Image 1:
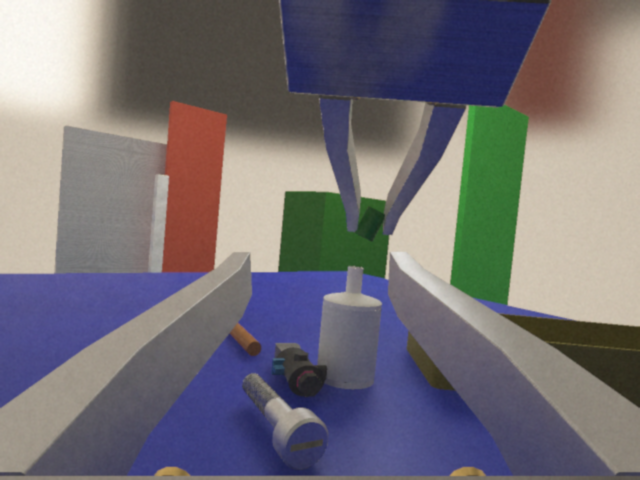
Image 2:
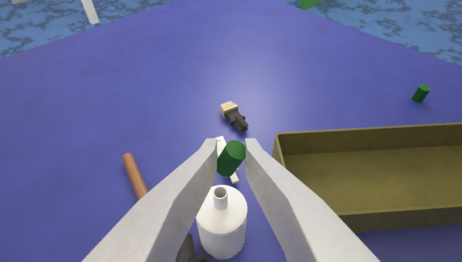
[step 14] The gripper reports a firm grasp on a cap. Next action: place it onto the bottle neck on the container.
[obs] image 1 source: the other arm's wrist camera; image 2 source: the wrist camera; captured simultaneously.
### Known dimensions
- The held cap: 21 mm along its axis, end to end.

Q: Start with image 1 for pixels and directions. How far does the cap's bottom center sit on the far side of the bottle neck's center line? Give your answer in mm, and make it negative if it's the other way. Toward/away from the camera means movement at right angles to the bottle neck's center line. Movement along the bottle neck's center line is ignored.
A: 6
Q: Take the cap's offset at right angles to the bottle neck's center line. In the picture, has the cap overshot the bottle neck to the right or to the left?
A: It has overshot to the right.
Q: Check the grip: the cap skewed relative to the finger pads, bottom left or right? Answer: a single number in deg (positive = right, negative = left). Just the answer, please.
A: -22
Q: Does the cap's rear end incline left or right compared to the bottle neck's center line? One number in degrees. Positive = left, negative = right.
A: -22
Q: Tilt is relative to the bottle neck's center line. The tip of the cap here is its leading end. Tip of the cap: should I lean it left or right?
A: Right.
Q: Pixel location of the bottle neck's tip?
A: (355, 267)
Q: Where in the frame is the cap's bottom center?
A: (363, 237)
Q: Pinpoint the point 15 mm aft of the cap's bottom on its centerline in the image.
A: (373, 218)
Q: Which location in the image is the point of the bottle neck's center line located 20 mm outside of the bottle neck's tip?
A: (358, 238)
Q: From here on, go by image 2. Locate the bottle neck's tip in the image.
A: (220, 192)
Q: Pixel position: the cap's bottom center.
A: (224, 167)
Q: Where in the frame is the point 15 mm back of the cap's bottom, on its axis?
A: (233, 155)
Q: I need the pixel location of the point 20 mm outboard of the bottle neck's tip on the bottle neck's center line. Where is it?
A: (219, 176)
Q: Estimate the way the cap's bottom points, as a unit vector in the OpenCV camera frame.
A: [-0.38, 0.62, 0.69]
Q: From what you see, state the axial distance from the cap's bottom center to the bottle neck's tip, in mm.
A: 21
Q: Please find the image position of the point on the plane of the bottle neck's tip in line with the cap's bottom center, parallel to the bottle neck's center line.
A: (225, 184)
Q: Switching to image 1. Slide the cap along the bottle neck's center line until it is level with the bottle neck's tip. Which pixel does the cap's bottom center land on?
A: (360, 267)
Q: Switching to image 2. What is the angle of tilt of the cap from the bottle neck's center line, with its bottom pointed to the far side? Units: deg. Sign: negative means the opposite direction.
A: 3
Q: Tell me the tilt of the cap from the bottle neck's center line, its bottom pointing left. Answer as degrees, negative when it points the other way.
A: 22
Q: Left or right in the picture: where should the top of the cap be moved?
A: Left
